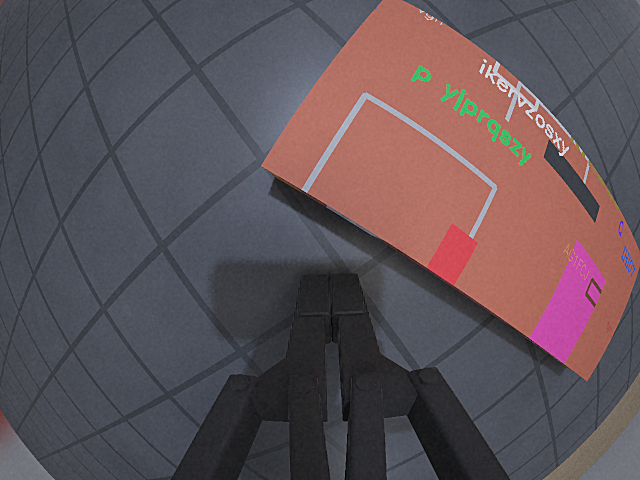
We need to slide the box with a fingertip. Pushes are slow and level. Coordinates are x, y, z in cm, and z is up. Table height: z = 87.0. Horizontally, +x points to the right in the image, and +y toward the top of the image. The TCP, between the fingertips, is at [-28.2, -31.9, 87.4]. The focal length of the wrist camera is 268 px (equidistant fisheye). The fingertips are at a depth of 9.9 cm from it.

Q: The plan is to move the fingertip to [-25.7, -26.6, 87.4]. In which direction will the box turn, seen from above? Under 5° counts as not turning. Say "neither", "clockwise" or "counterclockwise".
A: clockwise

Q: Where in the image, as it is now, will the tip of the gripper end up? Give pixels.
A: [396, 147]

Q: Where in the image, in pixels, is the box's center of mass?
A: [535, 224]
